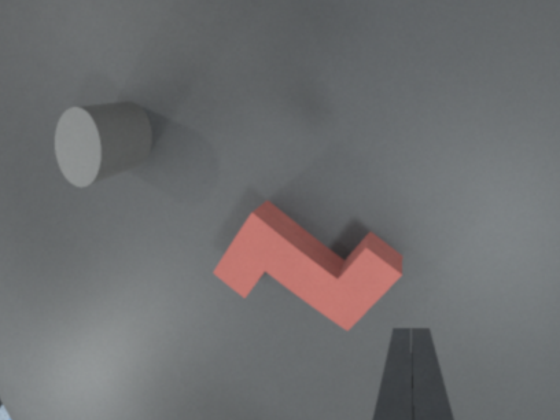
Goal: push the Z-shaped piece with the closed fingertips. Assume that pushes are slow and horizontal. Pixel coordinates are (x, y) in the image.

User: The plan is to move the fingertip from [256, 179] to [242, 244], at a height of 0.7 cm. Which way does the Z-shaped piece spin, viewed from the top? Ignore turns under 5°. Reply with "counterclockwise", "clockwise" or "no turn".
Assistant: counterclockwise
